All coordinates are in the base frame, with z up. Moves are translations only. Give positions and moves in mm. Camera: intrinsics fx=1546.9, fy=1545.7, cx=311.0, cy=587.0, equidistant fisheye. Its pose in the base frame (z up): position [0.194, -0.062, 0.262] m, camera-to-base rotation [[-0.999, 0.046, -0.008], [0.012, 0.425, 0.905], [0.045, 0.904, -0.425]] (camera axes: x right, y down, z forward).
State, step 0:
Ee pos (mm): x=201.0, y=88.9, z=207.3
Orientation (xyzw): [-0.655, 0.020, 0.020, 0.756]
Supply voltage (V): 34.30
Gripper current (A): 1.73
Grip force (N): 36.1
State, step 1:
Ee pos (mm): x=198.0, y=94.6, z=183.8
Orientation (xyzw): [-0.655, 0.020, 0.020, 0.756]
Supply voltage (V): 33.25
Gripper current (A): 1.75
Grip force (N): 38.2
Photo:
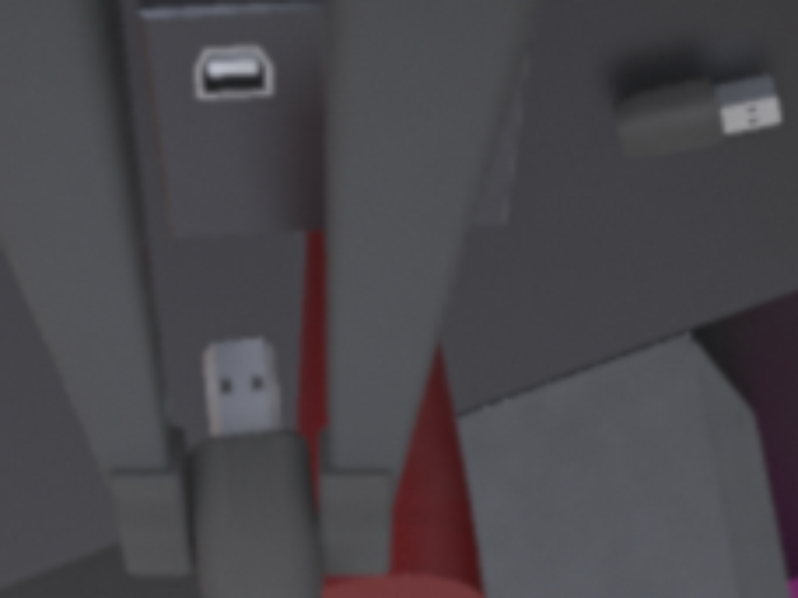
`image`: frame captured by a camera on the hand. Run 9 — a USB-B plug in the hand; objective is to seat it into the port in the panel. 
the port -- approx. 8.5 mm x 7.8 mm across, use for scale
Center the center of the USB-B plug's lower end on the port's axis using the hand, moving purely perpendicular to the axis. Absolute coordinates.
x=197.9, y=94.5, z=183.8
